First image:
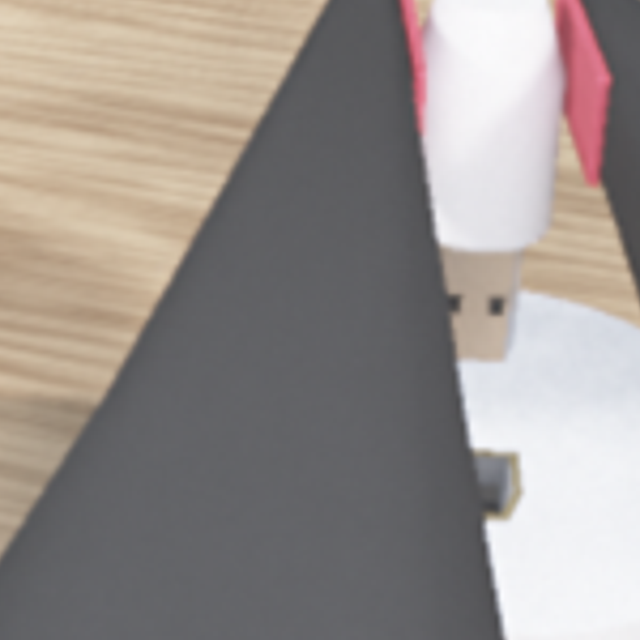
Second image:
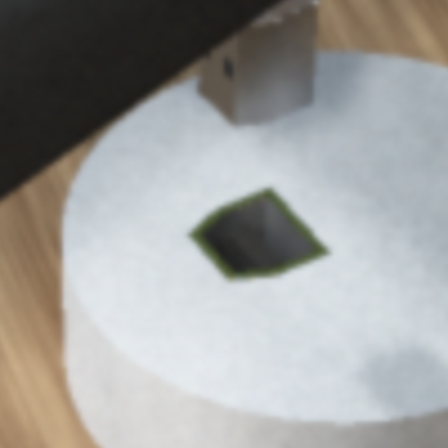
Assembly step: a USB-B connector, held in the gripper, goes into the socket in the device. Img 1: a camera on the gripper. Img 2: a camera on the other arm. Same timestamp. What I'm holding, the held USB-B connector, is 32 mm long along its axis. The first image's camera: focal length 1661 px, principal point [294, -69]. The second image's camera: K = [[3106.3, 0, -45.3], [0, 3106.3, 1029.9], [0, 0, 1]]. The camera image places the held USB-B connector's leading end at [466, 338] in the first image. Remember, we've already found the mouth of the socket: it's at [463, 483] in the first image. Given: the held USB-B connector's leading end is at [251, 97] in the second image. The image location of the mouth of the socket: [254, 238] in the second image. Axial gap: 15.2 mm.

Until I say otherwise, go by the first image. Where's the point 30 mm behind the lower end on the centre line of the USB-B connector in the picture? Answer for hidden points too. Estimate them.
[491, 12]

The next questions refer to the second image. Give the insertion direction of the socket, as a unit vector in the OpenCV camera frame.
[0.05, 0.57, 0.82]

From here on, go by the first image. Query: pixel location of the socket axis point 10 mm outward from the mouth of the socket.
[471, 387]

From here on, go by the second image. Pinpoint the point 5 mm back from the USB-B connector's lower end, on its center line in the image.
[253, 49]

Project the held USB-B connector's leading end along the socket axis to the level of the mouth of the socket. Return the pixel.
[246, 235]

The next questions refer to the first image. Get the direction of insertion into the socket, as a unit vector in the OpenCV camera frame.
[-0.03, 0.94, 0.35]

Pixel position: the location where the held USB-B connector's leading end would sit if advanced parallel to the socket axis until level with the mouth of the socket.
[454, 485]

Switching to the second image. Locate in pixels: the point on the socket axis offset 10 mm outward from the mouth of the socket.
[258, 149]

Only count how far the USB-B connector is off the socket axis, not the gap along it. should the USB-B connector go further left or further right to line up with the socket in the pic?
further right

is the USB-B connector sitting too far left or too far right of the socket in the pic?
too far left
